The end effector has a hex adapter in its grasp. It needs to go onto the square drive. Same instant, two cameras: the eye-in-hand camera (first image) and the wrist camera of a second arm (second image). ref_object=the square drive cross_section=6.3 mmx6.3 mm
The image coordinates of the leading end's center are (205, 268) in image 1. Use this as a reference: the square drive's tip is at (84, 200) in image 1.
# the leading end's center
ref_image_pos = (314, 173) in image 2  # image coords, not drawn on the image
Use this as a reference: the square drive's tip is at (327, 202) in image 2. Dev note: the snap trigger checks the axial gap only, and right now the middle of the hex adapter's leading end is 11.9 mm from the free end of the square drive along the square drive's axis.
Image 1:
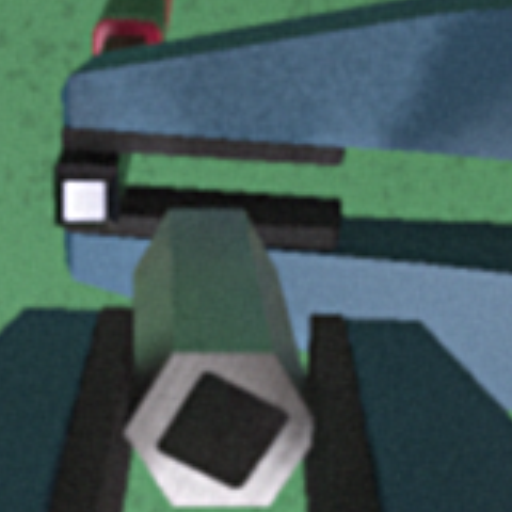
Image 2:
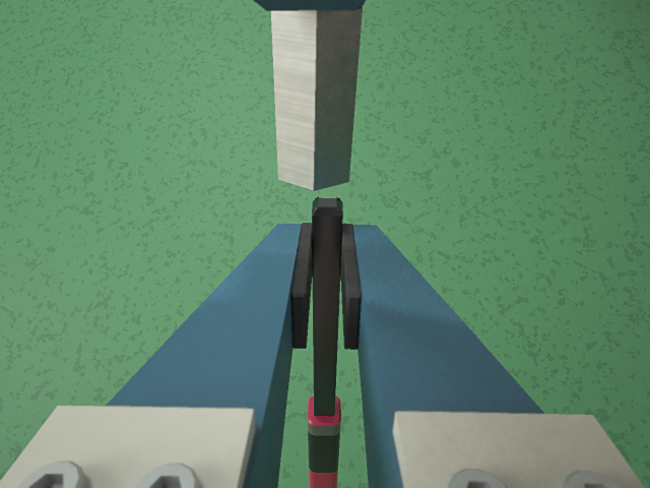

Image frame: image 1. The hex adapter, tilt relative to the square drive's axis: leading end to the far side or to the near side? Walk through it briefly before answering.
Leading end at (205, 268)
30 mm back along its center line: (220, 416)
If it were straight, that would be at (205, 424)
The difference has a component of 10.6 px to the near side
At about 13.27 px/mm, that's 10.6 / 13.27 = 0.8 mm
Its rear end leans asin(0.8 / 30) = 2° that way, so its leading end points to the far side
Final answer: far side
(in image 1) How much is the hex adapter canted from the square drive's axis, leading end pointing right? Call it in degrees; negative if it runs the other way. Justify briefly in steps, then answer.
Leading end at (205, 268)
30 mm back along its center line: (220, 416)
If it were straight, that would be at (205, 424)
The difference has a component of 13.3 px right
At about 14.84 px/mm, that's 13.3 / 14.84 = 0.9 mm
Its rear end leans asin(0.9 / 30) = 2° that way, so its leading end points left
Final answer: -2
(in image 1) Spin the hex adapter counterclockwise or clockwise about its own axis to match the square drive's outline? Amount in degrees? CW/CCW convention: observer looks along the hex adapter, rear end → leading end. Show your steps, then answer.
Across its leading end, its midline runs from (151, 238) to (258, 297)
Matched to the square drive, that would run from (143, 267) to (267, 269)
So it's rolled about 29° clockwise
Final answer: counterclockwise, 29°
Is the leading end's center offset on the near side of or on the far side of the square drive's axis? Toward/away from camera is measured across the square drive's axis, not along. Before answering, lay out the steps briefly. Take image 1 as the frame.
Image 1: leading end at (205, 268), square drive at (84, 200)
Image 2: leading end at (314, 173), square drive at (327, 202)
Let g be the gap along the axis, d the offset away from image 1's camera, and s the offset to the right in image 1
s ≈ 12.0 mm
In image 1 it looks 2.6 mm out along the axis: 0.31 g + 0.94 d - 0.15 s = 2.6
In image 2 it looks 4.7 mm out along the axis: 0.88 g + 0.06 d - 0.48 s = 4.7
Solving: g = 11.8 mm, d = 0.8 mm
Final answer: far side
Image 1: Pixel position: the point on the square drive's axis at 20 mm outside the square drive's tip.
(63, 273)
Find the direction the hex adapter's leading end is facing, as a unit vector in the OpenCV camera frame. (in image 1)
[-0.02, -0.39, 0.92]
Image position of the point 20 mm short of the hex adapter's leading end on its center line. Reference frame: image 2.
(316, 35)
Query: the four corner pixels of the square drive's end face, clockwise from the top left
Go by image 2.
(315, 196), (340, 196), (340, 208), (314, 208)
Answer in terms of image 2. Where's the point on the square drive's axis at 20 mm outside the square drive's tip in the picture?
(329, 101)
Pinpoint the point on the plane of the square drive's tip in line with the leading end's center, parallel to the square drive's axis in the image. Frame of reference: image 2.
(314, 234)
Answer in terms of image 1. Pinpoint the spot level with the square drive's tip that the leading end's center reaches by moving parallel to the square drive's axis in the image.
(205, 225)
